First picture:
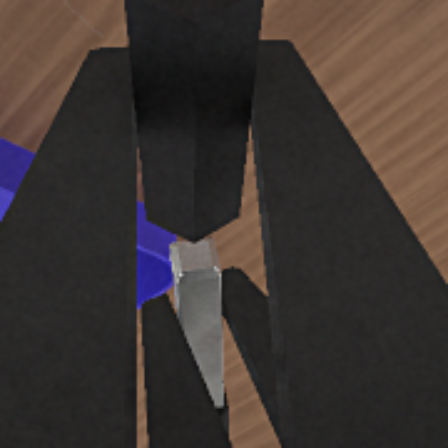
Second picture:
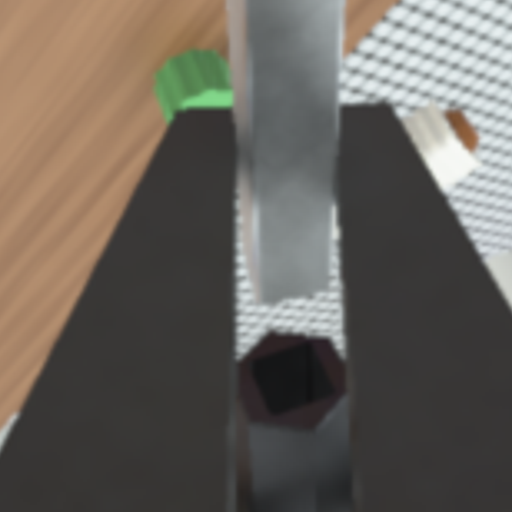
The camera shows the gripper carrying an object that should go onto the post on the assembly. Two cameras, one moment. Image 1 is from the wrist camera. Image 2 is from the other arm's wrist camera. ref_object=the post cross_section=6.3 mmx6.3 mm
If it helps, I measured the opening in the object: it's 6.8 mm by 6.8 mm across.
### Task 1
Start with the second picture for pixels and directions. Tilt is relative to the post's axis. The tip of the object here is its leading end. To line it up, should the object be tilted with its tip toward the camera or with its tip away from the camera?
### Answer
Tilt it 7° with its tip toward the camera.
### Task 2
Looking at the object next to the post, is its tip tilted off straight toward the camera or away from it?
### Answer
Its tip is tilted off away from the camera.
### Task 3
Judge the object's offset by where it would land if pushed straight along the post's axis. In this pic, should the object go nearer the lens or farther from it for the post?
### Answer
Farther
